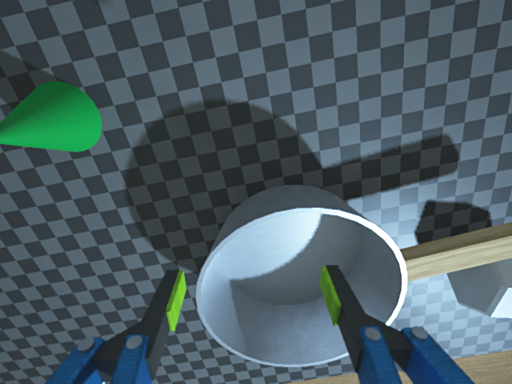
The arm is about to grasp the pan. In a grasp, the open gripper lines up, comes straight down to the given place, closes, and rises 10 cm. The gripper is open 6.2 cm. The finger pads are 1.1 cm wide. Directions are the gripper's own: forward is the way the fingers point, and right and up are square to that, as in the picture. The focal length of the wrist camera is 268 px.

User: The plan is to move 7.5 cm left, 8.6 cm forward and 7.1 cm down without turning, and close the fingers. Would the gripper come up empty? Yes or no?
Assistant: Yes

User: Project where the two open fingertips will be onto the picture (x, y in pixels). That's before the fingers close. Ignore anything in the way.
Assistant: [129, 274] and [201, 272]

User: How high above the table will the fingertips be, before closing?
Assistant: 3.9 cm

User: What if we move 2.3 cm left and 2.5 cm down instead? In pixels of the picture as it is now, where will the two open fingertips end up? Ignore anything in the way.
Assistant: [144, 320] and [269, 316]
